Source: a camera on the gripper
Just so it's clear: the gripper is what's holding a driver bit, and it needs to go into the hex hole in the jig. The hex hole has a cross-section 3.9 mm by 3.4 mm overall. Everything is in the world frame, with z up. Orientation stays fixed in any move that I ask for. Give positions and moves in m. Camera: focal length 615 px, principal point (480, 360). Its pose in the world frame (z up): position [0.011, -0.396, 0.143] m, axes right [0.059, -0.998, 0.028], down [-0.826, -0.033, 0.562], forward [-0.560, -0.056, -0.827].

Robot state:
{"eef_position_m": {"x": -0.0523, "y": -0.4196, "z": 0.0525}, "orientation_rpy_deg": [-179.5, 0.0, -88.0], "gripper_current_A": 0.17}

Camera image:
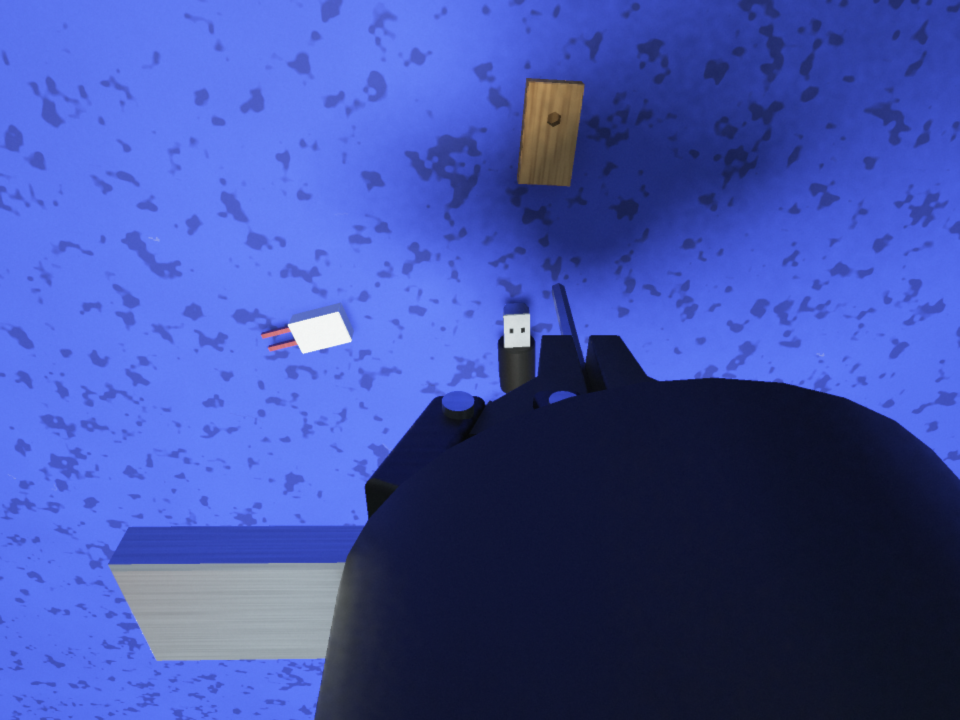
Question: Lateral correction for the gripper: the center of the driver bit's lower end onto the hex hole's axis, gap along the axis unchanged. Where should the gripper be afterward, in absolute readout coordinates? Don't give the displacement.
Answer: {"x": -0.0255, "y": -0.4208, "z": 0.0525}
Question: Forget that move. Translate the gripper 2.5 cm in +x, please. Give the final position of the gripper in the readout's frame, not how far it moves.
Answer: {"x": -0.0273, "y": -0.4196, "z": 0.0525}
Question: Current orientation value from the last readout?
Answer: [-179.5, 0.0, -88.0]
